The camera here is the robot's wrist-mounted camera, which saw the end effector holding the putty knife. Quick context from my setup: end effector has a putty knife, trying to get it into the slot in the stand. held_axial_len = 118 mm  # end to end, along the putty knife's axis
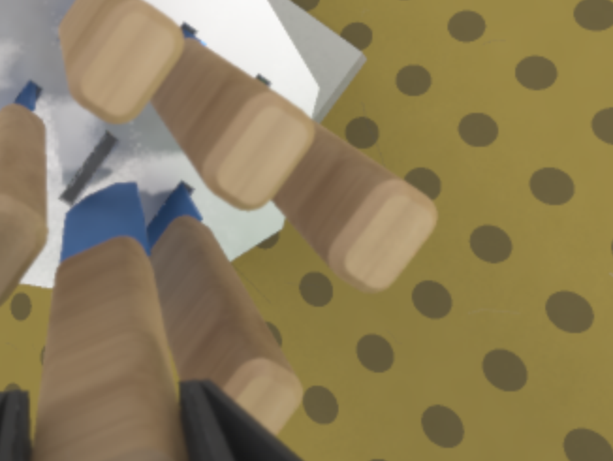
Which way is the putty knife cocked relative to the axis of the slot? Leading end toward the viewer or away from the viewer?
Away
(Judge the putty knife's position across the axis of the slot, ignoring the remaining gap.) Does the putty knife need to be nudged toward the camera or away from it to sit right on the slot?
Toward it
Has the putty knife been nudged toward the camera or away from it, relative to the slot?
Away from it
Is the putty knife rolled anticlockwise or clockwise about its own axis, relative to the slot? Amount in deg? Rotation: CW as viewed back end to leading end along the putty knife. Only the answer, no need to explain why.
Clockwise, 30°
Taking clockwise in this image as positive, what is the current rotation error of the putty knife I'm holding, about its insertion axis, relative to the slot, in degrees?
+30°
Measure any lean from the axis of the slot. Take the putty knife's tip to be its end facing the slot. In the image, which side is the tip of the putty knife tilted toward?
Right
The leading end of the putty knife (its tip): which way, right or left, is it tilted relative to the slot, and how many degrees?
Right, 4°
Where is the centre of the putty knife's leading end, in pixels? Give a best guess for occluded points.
x=101, y=190
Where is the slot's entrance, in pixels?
x=89, y=169
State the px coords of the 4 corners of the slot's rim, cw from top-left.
x=107, y=132, x=119, y=140, x=72, y=206, x=60, y=198
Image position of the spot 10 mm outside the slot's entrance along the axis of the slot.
x=92, y=181
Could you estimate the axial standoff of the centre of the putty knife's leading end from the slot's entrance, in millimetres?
5.4 mm
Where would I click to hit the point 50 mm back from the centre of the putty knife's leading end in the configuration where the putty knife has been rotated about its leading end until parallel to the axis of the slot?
x=121, y=275
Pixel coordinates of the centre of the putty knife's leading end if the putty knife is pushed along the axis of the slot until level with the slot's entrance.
x=99, y=183
